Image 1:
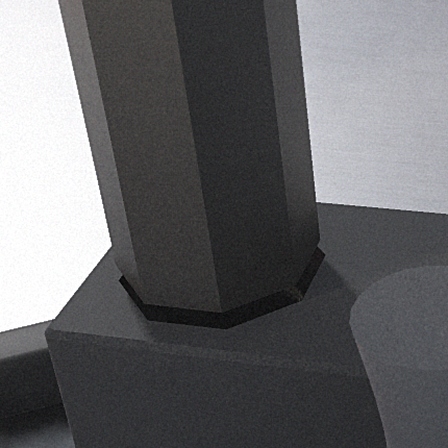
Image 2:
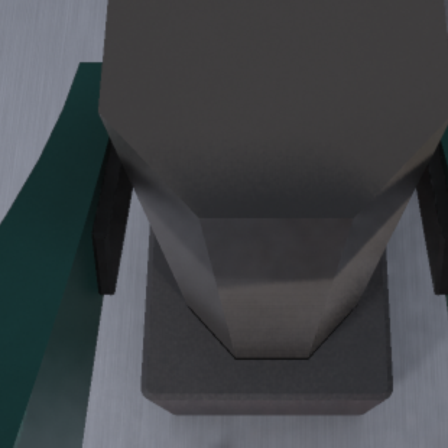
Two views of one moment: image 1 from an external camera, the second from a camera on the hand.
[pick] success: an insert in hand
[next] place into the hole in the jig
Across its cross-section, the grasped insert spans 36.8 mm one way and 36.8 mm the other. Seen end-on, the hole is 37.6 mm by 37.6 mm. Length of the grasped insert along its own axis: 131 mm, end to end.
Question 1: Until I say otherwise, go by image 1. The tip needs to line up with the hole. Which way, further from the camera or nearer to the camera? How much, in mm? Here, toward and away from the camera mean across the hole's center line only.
0.1 mm nearer

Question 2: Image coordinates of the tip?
[218, 252]

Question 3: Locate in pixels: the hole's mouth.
[223, 267]

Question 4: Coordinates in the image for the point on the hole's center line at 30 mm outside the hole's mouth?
[201, 133]

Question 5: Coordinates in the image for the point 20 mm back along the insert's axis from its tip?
[204, 163]

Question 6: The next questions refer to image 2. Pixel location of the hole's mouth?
[271, 268]

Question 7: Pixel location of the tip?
[272, 267]

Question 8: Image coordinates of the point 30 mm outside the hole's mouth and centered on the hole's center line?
[271, 241]

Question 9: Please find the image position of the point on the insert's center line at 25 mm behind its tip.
[272, 244]

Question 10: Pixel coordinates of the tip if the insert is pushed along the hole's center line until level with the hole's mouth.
[272, 270]

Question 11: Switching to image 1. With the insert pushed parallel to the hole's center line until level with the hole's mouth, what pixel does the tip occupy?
[221, 267]
